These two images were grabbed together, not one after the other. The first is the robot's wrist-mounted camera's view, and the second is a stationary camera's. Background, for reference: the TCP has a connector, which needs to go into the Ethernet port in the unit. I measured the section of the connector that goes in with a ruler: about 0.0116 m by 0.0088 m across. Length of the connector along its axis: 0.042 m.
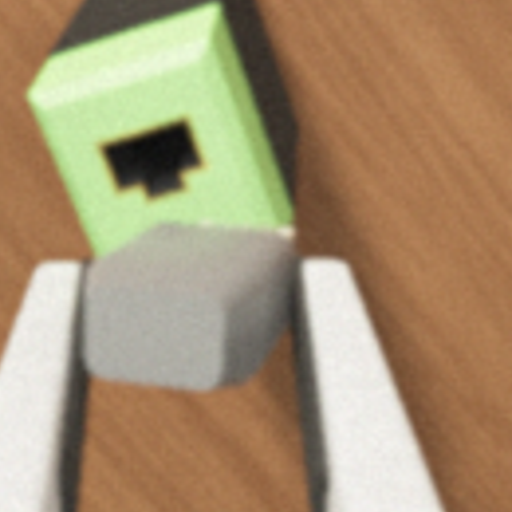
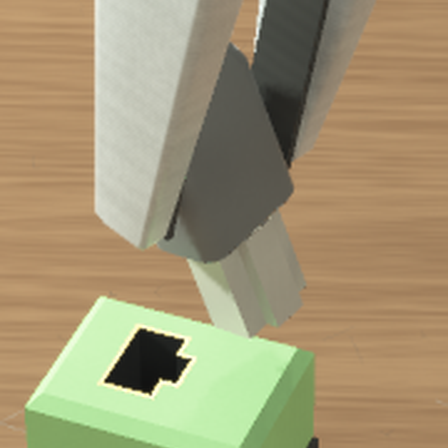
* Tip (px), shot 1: (246, 251)
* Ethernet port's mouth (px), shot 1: (151, 155)
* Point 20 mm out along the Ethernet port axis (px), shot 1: (130, 223)
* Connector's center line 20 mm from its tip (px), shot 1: (208, 286)
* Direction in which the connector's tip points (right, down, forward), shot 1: [0.24, -0.18, 0.95]
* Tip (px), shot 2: (261, 307)
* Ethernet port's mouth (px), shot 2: (144, 361)
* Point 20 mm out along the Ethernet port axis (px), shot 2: (140, 243)
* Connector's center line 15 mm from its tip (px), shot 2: (226, 218)
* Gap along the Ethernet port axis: 6.7 mm
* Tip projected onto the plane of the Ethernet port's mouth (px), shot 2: (261, 346)
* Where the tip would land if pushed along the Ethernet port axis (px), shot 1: (248, 227)

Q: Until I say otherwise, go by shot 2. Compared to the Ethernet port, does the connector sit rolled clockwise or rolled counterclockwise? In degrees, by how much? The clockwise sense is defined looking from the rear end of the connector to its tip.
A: 20° clockwise

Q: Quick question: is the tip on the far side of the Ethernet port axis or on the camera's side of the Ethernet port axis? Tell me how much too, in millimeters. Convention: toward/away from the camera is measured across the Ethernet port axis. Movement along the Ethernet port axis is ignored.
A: 2.6 mm to the far side

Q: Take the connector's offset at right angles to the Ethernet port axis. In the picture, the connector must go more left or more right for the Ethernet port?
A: More left

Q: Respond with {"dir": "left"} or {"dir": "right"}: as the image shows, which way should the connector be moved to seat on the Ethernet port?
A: {"dir": "left"}

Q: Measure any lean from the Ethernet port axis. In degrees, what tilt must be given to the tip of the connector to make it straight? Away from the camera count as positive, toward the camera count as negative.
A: +3°

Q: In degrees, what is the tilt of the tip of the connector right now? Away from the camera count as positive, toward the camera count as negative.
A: -3°

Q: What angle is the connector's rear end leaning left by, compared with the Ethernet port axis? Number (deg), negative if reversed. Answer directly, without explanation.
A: 17

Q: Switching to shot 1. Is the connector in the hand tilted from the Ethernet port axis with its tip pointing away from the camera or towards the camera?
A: Away

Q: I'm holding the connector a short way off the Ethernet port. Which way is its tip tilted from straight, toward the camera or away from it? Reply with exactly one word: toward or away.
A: away
